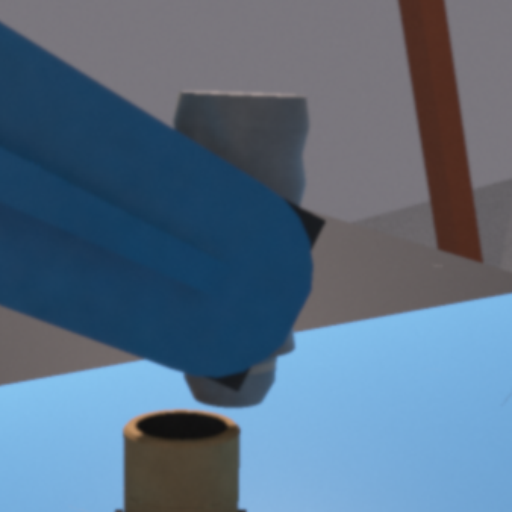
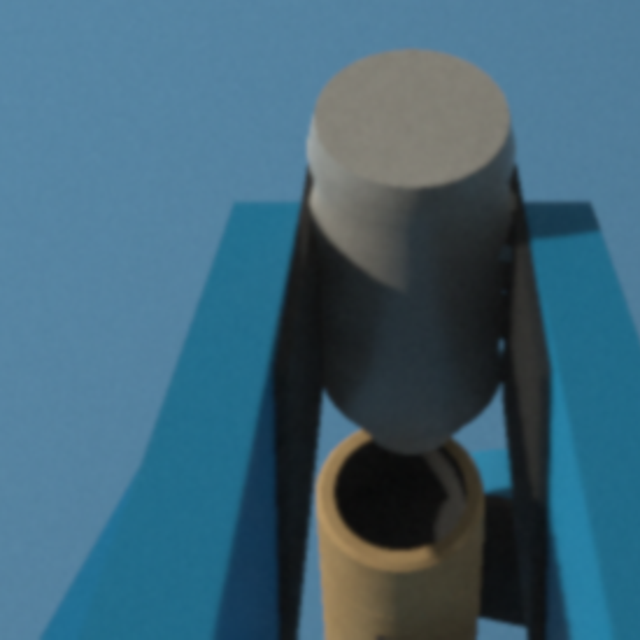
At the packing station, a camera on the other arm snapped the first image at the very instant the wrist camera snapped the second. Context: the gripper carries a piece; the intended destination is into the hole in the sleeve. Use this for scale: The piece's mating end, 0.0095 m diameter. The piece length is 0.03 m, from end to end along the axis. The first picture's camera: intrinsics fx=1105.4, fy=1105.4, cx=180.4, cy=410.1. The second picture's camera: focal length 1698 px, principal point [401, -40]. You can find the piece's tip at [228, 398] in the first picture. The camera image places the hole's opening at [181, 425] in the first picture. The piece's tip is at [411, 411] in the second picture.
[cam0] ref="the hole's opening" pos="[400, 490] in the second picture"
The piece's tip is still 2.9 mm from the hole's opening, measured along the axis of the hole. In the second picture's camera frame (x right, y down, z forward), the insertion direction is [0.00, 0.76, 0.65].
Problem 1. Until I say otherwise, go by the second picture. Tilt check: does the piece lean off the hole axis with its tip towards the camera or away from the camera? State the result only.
towards

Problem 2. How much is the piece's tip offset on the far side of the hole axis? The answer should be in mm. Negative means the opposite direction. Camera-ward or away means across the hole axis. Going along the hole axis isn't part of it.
4.7

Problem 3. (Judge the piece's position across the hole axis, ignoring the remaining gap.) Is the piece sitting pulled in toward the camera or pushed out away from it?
Pushed out away from the camera, 4.7 mm.

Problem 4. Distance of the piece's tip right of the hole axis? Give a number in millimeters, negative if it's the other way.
0.8

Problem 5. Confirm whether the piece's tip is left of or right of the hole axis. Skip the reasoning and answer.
right
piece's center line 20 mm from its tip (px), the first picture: [237, 201]
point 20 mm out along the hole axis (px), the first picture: [183, 231]
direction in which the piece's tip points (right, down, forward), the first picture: [-0.03, 0.96, 0.29]
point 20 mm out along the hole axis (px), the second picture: [398, 318]
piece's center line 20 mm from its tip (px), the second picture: [411, 226]
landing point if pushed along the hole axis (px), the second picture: [411, 433]
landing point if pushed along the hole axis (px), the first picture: [227, 424]
